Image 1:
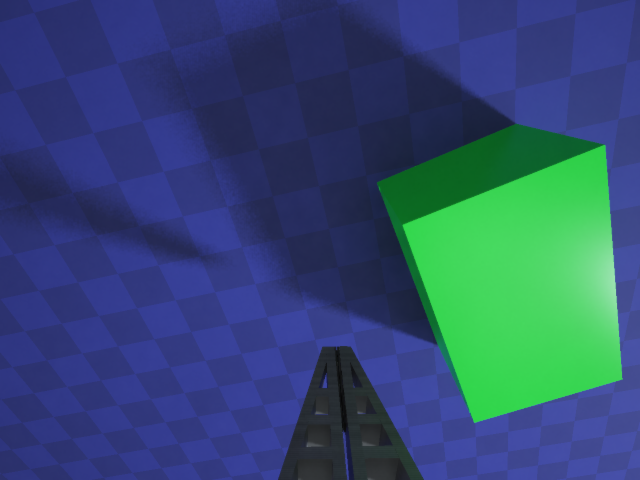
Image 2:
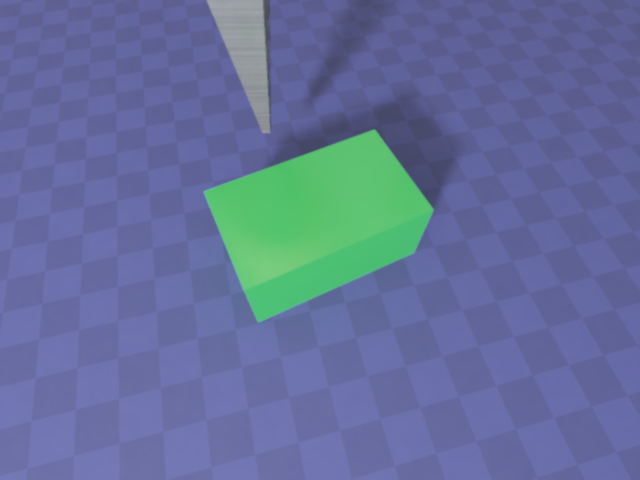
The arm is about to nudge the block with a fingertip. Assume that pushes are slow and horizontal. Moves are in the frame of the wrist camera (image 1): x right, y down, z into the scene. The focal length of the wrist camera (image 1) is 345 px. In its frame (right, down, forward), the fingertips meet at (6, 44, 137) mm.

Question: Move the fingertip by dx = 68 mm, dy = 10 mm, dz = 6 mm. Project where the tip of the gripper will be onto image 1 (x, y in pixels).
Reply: (500, 369)

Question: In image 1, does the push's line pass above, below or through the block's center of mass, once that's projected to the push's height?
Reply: Below it

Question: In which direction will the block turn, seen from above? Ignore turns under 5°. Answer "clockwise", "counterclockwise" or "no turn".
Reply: counterclockwise

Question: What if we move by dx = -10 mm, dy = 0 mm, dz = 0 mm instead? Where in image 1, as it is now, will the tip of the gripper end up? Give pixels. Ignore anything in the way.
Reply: (310, 350)

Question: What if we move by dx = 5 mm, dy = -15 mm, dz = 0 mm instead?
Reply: (349, 311)

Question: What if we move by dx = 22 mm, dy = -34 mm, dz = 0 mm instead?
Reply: (391, 265)

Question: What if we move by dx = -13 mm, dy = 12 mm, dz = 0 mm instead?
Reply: (304, 380)

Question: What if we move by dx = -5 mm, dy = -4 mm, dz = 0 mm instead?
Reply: (323, 339)
